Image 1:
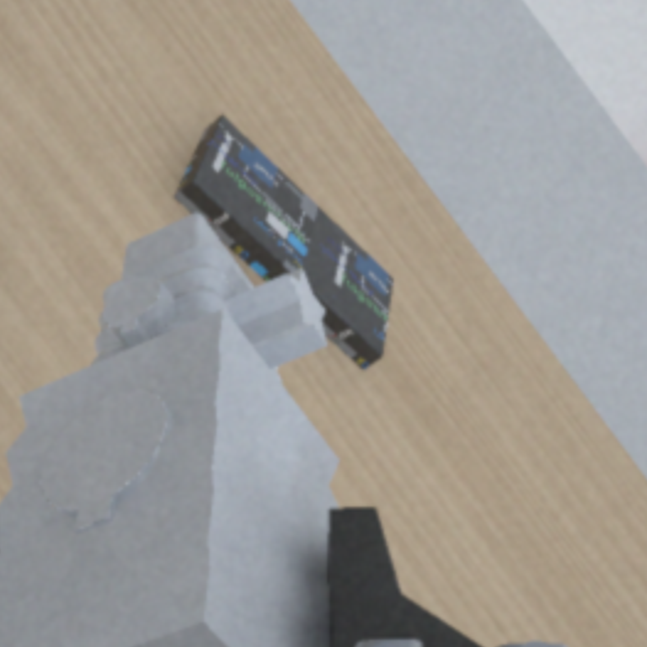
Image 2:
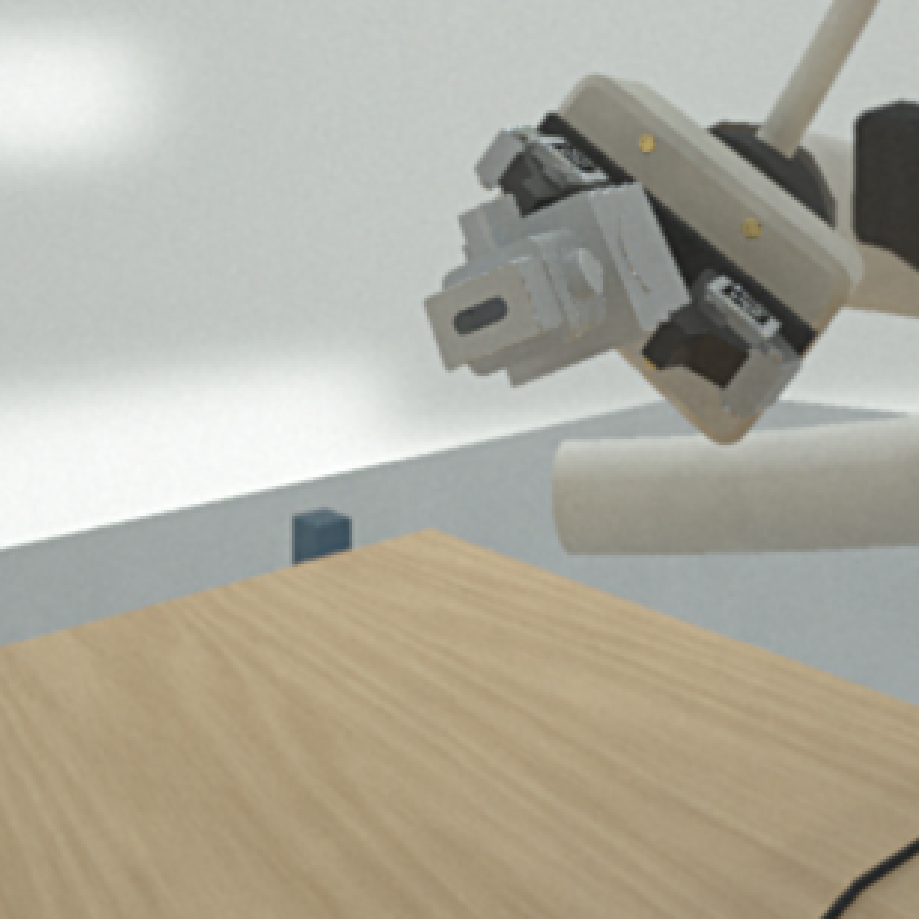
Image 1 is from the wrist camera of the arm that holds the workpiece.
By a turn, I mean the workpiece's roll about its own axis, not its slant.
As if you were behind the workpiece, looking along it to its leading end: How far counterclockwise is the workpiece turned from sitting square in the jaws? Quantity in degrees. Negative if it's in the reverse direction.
29
